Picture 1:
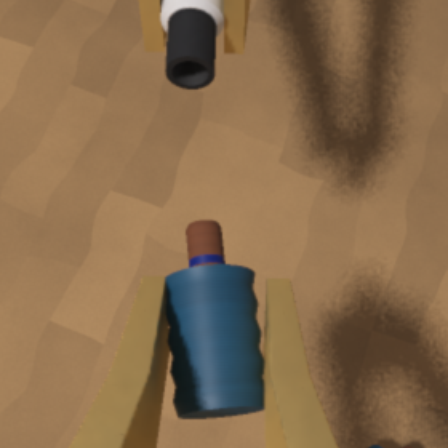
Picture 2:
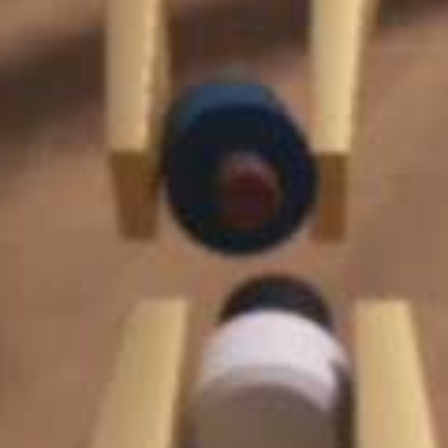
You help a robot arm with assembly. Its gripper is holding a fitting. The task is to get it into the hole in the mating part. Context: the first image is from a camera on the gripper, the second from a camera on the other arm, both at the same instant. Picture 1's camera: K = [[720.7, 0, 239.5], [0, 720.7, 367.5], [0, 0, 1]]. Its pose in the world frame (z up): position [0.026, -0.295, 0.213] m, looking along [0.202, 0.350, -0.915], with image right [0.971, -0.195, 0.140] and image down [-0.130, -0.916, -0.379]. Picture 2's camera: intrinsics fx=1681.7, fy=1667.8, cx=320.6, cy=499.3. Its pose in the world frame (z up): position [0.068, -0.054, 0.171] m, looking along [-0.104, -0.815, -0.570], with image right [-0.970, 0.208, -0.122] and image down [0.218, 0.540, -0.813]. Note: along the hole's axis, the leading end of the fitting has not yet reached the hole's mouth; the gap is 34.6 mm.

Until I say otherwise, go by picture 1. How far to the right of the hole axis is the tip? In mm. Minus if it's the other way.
+3.8

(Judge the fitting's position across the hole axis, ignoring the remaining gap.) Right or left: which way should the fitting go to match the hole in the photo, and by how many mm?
Left, 3.8 mm

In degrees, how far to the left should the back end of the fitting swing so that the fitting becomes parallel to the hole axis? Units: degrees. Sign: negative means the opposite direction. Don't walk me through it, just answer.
+7.6

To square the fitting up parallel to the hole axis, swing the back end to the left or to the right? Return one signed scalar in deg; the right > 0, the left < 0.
-7.6

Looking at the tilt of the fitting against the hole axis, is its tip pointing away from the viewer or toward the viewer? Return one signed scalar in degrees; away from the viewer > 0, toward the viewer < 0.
-6.1

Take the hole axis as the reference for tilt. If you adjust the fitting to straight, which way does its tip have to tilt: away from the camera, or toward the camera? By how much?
Away from the camera, 6.1 degrees

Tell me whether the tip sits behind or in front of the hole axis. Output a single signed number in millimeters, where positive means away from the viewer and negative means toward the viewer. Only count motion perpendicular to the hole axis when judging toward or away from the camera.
-0.6
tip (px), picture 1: (203, 225)
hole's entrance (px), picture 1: (190, 73)
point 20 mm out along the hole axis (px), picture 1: (186, 159)
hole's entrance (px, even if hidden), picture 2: (275, 327)
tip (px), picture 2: (248, 200)
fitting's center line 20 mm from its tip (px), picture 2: (234, 165)
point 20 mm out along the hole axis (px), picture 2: (281, 250)
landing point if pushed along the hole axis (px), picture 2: (232, 323)
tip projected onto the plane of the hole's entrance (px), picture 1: (208, 72)

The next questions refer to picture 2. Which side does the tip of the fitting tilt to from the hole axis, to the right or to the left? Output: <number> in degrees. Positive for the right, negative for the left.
+6.4
